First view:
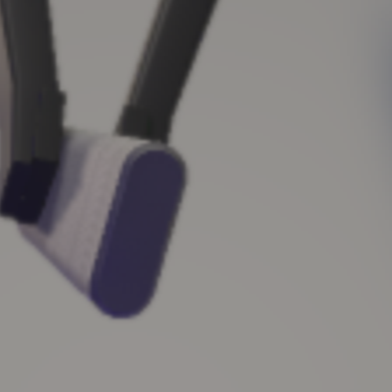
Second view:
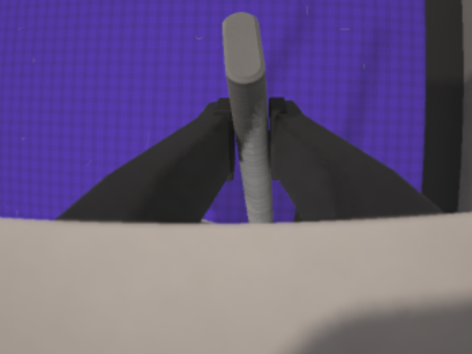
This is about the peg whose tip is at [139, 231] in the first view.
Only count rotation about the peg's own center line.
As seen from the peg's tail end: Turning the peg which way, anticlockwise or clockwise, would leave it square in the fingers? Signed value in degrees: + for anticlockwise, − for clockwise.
-4

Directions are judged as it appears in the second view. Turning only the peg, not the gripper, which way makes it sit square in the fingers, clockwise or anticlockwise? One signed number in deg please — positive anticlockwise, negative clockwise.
-4
